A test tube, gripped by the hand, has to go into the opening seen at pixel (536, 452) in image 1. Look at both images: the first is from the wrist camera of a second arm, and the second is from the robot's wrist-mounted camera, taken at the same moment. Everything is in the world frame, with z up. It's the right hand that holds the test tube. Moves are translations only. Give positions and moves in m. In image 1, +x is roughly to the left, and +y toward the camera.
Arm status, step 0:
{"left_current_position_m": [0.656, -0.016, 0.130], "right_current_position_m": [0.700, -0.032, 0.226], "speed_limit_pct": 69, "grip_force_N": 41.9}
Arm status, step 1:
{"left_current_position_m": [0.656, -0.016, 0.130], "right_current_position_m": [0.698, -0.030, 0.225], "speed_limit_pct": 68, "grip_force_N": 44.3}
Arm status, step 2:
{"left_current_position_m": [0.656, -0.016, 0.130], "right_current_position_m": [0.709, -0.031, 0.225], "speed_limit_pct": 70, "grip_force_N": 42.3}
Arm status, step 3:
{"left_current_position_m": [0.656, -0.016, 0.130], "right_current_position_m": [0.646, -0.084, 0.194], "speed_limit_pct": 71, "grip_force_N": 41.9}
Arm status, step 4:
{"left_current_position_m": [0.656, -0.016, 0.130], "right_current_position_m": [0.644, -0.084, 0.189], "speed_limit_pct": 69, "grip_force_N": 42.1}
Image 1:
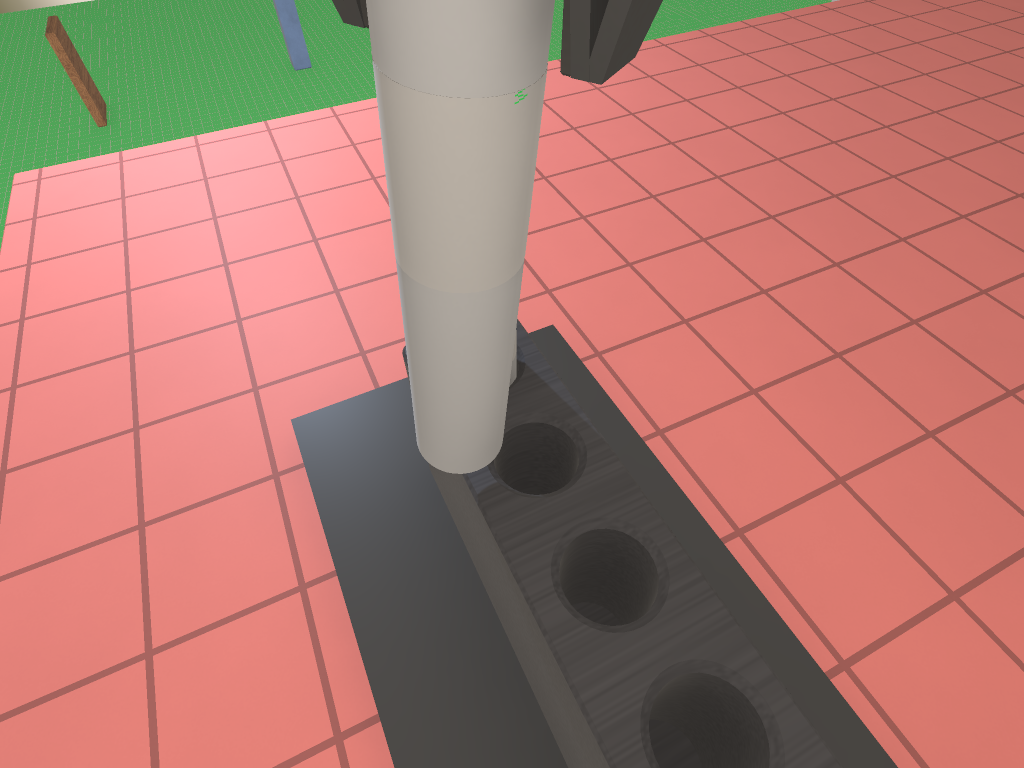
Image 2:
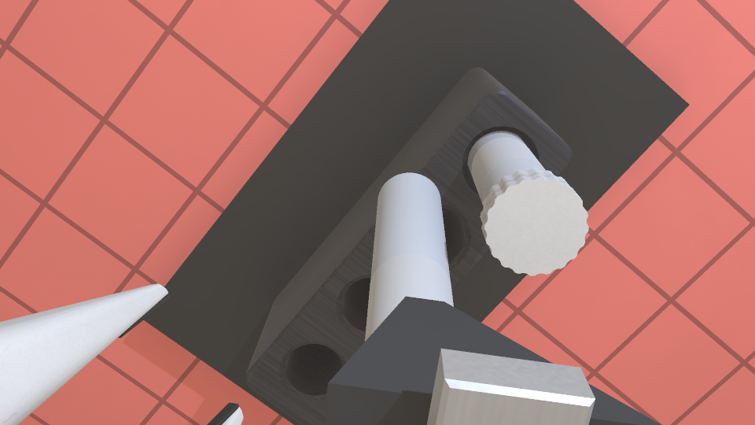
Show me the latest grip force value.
42.1 N

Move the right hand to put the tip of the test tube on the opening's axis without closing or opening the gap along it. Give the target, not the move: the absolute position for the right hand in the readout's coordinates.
[0.626, -0.082, 0.189]
